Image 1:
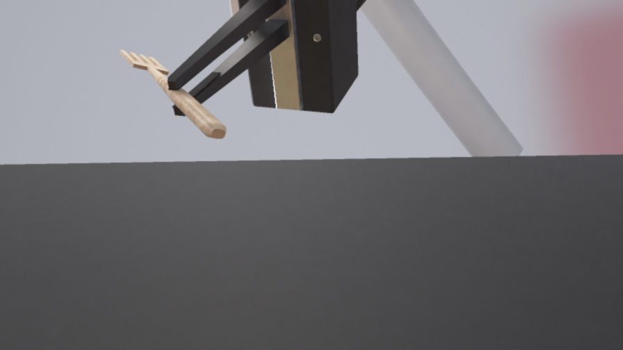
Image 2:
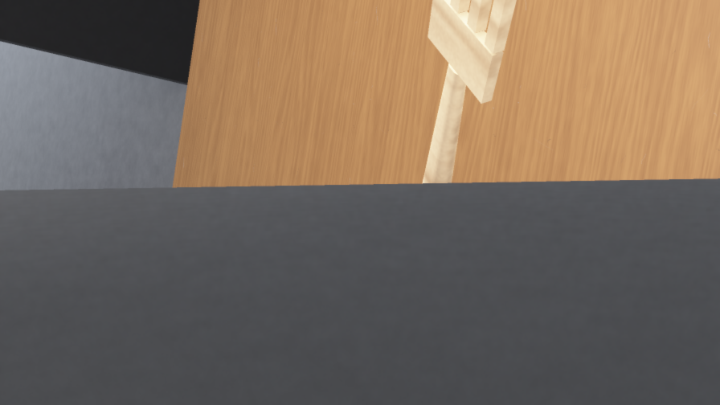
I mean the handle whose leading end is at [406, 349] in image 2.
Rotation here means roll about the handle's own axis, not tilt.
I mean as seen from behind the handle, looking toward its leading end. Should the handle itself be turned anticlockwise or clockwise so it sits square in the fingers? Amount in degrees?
Clockwise, 27 degrees
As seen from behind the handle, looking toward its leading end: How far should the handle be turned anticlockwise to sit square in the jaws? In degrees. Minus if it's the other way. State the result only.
-27
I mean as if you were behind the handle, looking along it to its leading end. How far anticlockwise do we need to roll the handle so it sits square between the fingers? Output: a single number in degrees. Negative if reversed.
-27
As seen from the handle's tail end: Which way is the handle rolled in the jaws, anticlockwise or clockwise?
Anticlockwise
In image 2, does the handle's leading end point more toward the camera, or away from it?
Away
